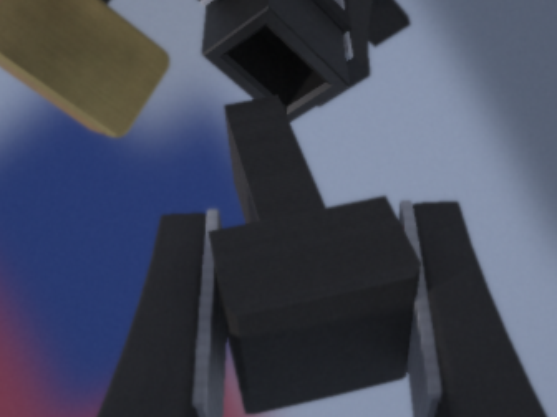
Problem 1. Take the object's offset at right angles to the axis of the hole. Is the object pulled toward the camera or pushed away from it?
pushed
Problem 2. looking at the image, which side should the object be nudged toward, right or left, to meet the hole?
right
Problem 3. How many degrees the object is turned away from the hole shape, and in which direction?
37° clockwise
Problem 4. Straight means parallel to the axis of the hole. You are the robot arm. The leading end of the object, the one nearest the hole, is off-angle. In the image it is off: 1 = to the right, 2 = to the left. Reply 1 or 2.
2
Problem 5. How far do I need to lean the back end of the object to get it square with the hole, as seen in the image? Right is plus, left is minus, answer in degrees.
-12°
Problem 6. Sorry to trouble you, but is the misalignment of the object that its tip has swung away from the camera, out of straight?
Yes
